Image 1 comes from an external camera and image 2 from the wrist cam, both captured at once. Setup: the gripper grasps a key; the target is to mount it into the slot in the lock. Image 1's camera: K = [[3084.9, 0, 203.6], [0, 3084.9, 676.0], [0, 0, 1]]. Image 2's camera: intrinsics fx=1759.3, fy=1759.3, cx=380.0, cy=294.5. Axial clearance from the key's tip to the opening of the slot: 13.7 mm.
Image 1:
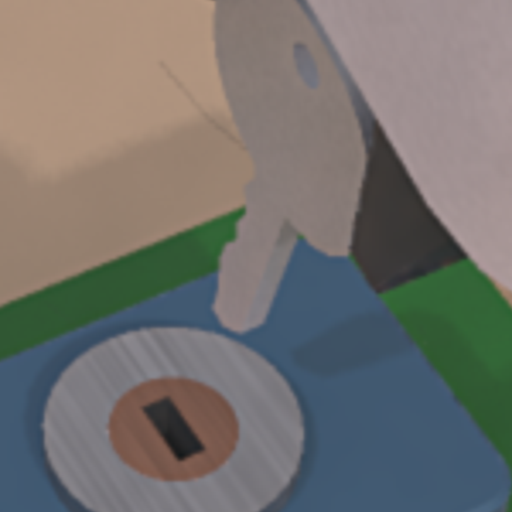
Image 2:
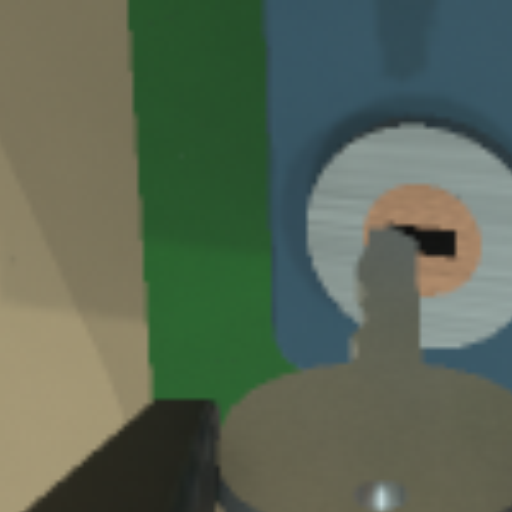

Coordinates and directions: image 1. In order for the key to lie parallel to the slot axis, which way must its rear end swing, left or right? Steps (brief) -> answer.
Tip at (229, 311)
30 mm back along its center line: (285, 162)
If it were straight, that would be at (247, 90)
The difference has a component of 42.7 px right
At about 11.6 px/mm, that's 42.7 / 11.6 = 3.7 mm
Its rear end leans asin(3.7 / 30) = 7° that way, so its tip points left
So: left
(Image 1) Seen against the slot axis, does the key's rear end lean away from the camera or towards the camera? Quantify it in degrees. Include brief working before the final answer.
If it were straight, the key would be seen about 40° from end-on
It's seen about 27° from end-on
Its rear end leans 40 - 27 = 13° towards the camera, so its tip points away from the camera
So: towards, 13°
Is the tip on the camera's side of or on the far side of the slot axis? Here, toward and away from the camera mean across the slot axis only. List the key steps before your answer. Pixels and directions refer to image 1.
Image 1: tip at (229, 311), slot at (173, 428)
Image 2: tip at (380, 238), slot at (421, 240)
Let g be the gap along the axis, d the offset away from image 1's camera, and s the offset to the right in image 1
s ≈ 4.5 mm
In image 1 it looks 11.4 mm out along the axis: 0.61 g + 0.8 d - 0.01 s = 11.4
In image 2 it looks -3.5 mm across the axis (right is positive): -1.0 d + 0.08 s = -3.5
Solving: g = 13.7 mm, d = 3.9 mm
So: far side
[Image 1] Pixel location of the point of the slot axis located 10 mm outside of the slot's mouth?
(177, 365)
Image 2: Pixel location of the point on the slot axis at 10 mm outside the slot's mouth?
(397, 279)
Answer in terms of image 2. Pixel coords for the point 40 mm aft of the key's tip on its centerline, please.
(380, 458)
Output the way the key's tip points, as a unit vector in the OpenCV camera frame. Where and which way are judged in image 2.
[0.00, -0.45, 0.89]
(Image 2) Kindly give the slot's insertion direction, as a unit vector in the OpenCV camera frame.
[0.26, -0.41, 0.87]
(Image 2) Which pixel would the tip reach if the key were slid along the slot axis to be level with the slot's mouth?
(415, 187)
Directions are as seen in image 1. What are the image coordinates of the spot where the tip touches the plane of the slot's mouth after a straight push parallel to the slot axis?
(221, 400)
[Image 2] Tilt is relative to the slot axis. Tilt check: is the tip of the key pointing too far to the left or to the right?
left
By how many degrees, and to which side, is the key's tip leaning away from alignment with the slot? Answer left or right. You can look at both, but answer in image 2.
15 degrees, left
